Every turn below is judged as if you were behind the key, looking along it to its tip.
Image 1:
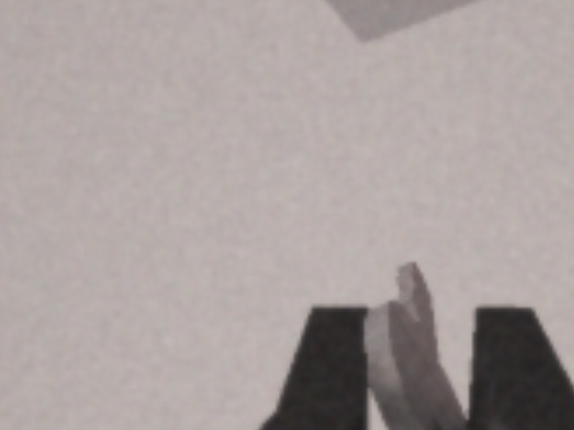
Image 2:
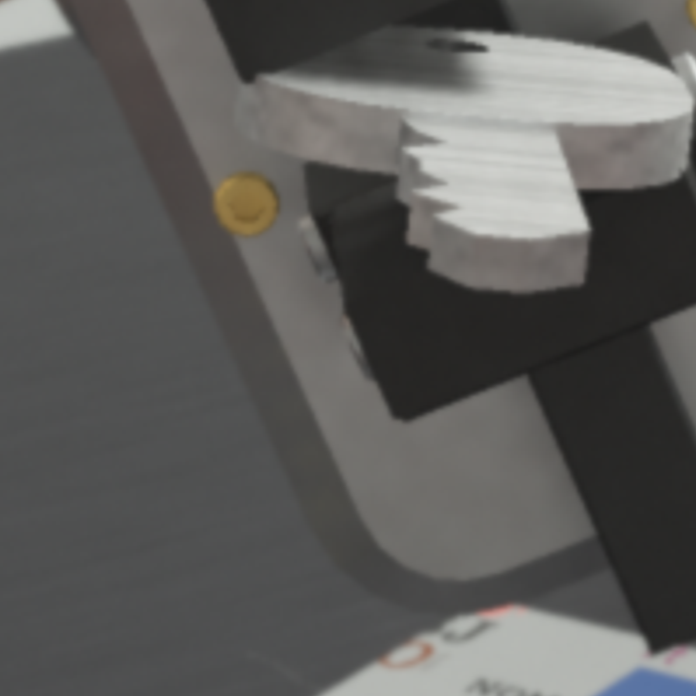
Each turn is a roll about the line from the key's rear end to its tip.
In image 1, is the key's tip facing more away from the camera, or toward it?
away
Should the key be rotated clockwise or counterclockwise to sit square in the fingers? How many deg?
29° clockwise
